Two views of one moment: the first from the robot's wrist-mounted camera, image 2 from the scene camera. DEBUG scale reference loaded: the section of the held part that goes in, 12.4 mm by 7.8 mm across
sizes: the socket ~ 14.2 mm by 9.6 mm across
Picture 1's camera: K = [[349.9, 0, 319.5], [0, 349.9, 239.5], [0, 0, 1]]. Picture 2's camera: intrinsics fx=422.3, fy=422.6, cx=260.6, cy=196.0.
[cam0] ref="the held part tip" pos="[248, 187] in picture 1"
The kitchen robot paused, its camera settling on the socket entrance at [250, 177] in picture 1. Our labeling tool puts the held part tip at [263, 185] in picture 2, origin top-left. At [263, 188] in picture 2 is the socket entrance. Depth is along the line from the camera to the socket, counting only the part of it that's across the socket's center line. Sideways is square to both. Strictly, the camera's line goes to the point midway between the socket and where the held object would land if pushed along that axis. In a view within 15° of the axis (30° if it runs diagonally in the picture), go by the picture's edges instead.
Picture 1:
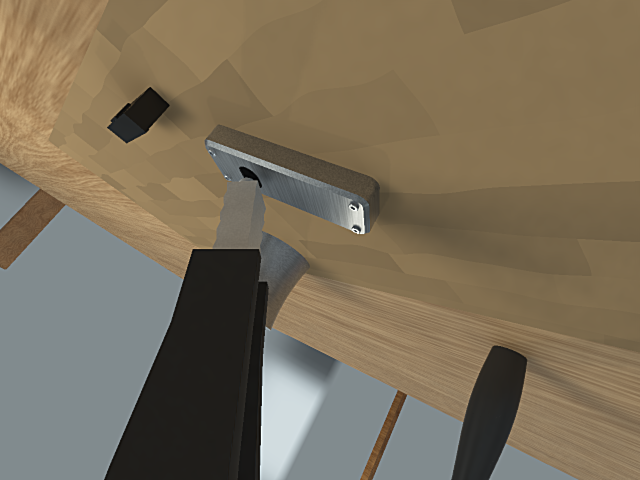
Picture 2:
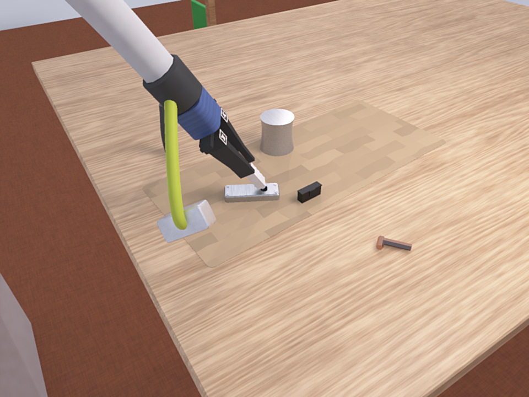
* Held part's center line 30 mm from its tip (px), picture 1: [240, 239]
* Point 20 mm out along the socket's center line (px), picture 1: [226, 211]
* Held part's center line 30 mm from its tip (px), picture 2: [252, 174]
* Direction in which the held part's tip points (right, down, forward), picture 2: [0.50, 0.53, 0.68]
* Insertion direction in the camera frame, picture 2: [0.01, 0.78, 0.63]
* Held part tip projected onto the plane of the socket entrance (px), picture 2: [263, 187]
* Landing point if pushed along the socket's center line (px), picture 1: [253, 180]
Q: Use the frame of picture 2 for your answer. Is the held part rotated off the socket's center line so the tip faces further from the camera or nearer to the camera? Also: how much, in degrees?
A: Further, 12.8°
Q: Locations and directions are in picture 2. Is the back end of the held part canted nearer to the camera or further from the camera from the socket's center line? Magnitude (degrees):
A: Nearer, 12.8°
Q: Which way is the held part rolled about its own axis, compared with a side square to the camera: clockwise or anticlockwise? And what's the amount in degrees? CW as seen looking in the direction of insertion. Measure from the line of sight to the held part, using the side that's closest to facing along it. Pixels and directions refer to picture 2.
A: Can't tell exactly from this view: probably between 34.0° clockwise and 12.0° anticlockwise. A closer look or another angle would help.
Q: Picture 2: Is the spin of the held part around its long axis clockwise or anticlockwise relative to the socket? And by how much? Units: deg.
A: Clockwise, 1.5°
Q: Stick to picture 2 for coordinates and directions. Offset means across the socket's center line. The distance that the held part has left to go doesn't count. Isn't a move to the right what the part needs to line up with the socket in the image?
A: Yes
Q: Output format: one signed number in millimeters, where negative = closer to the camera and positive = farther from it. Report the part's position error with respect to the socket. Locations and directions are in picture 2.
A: 1.5
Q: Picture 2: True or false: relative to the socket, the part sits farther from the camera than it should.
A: True
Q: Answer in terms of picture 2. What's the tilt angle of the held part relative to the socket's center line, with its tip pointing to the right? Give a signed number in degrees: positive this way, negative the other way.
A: 29.1
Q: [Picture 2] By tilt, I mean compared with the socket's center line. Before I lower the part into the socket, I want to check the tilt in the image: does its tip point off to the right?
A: Yes
